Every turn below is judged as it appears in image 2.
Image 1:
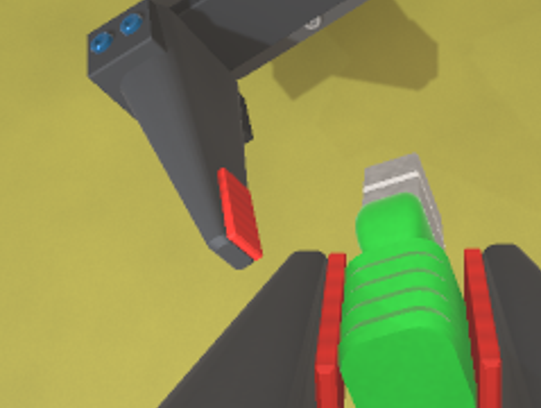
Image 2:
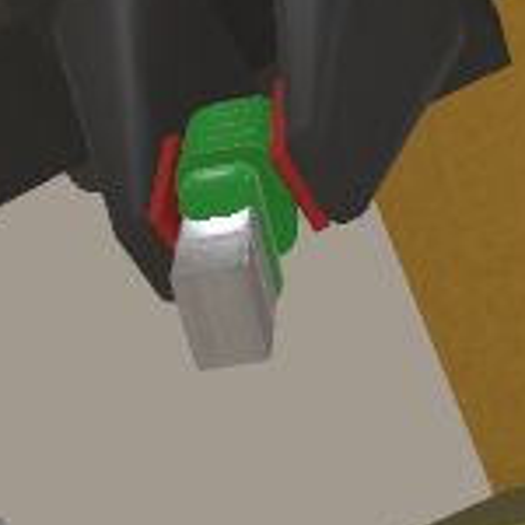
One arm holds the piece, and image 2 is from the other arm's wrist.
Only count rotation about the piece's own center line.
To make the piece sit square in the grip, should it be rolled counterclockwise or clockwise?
Counterclockwise
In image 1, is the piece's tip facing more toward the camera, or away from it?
Away
